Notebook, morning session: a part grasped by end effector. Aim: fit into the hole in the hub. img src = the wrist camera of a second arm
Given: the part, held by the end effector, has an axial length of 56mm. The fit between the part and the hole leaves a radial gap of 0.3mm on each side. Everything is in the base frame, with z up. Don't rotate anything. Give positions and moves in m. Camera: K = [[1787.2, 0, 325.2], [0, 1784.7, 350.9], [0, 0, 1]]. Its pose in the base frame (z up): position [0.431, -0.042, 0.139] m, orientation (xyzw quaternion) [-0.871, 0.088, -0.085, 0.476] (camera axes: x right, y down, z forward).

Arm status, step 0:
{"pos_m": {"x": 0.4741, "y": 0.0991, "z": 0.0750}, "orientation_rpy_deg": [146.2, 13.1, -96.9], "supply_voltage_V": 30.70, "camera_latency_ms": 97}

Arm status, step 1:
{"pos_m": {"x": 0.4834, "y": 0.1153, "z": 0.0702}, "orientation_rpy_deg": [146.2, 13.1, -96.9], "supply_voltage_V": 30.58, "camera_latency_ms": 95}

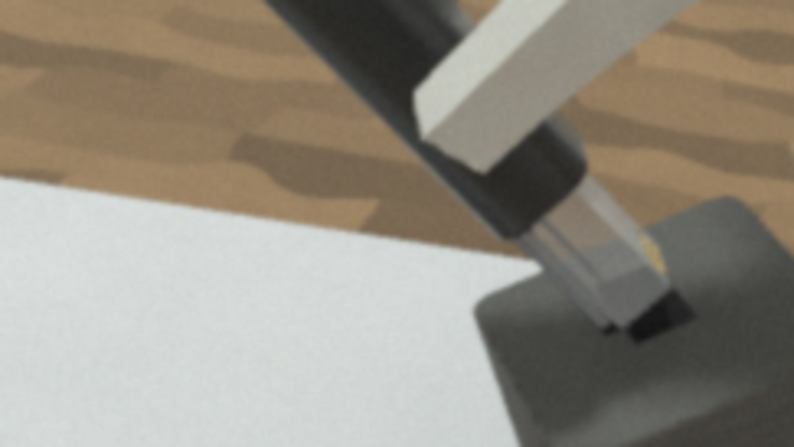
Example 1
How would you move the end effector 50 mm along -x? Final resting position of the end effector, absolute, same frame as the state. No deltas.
{"x": 0.4334, "y": 0.1153, "z": 0.0702}
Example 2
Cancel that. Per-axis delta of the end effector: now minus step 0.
{"x": 0.0093, "y": 0.0162, "z": -0.0048}
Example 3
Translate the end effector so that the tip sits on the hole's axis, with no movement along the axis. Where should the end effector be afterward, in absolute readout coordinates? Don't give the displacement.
{"x": 0.4844, "y": 0.1199, "z": 0.0706}
